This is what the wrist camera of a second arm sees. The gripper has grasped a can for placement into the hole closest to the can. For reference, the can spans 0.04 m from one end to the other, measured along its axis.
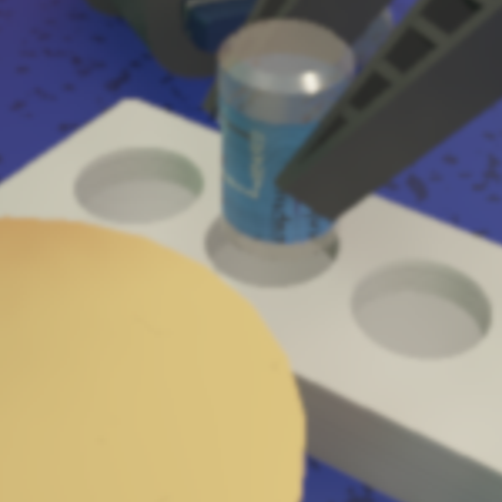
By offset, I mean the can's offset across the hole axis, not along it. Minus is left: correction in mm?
-2 mm
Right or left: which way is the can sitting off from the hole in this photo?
right
